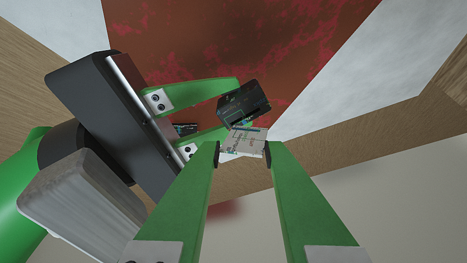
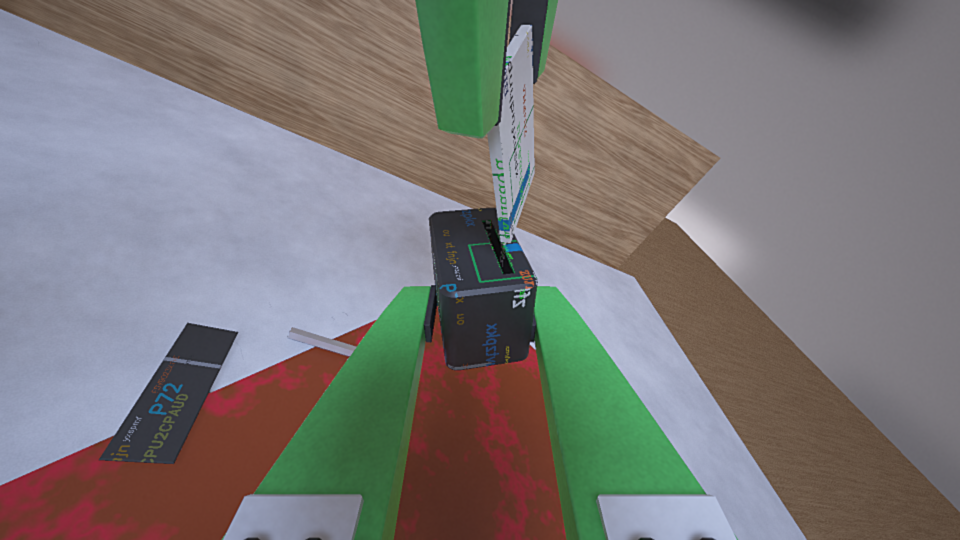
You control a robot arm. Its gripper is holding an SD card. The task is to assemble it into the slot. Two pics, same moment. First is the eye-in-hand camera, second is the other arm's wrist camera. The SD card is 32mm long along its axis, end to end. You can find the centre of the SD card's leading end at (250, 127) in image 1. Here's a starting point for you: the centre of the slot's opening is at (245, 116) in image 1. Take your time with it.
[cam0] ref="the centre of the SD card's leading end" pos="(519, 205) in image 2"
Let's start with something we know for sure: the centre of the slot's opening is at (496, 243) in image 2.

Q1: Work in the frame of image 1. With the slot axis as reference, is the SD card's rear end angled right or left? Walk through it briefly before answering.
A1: Leading end at (250, 127)
30 mm back along its center line: (240, 151)
If it were straight, that would be at (256, 154)
The difference has a component of 14.4 px left
At about 1.82 px/mm, that's 14.4 / 1.82 = 7.9 mm
Its rear end leans asin(7.9 / 30) = 15° that way, so its leading end points right
=> left
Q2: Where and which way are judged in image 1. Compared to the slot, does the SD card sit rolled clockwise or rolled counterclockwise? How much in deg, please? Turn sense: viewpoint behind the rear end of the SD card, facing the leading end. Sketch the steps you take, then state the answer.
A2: Across its leading end, its midline runs from (233, 126) to (267, 129)
Matched to the slot, that would run from (236, 133) to (266, 121)
So it's rolled about 29° clockwise
=> 29° clockwise
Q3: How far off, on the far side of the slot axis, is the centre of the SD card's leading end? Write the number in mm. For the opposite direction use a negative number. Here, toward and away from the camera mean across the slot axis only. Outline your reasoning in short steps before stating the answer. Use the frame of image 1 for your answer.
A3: Image 1: leading end at (250, 127), slot at (245, 116)
Image 2: leading end at (519, 205), slot at (496, 243)
Let g be the gap along the axis, d the offset away from image 1's camera, and s the offset to the right in image 1
s ≈ 2.3 mm
In image 1 it looks 8.2 mm out along the axis: 0.44 g + 0.9 d - 0.02 s = 8.2
In image 2 it looks 8.9 mm out along the axis: 0.85 g - 0.04 d + 0.53 s = 8.9
Solving: g = 9.3 mm, d = 4.6 mm
=> 4.6
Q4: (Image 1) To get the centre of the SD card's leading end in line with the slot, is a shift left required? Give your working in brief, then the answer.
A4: Leading end at (250, 127), slot at (245, 116)
Gap along the axis ≈ 9.2 mm
Pushed straight in, it lands at (249, 121)
Its miss has a component of 3.2 px right
Scale that way ≈ 1.36 px/mm
Offset = 3.2 / 1.36 = 2.4 mm
=> yes
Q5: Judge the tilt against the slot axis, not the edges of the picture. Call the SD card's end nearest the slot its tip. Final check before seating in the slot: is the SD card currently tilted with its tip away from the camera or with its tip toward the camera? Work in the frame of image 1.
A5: It is tilted with its tip 6° away from the camera.
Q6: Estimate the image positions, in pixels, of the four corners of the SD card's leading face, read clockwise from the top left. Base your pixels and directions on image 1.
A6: (233, 125), (267, 128), (267, 130), (233, 127)
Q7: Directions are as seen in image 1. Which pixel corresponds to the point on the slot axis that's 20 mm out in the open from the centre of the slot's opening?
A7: (247, 130)
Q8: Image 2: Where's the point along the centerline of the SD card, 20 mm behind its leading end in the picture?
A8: (513, 123)
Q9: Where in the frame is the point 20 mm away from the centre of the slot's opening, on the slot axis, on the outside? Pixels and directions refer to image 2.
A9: (499, 161)
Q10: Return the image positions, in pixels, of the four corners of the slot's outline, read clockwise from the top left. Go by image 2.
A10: (481, 220), (491, 219), (514, 272), (503, 273)
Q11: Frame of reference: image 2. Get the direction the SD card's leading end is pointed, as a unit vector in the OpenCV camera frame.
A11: [0.13, 0.63, 0.77]
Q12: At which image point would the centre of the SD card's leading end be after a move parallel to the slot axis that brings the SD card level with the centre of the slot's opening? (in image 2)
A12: (516, 239)
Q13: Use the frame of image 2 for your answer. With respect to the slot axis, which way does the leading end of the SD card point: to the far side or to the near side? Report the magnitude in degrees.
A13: 15° to the far side
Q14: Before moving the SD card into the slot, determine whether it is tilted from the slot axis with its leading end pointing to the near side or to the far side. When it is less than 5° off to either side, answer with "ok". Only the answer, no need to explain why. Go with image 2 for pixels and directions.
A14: far side
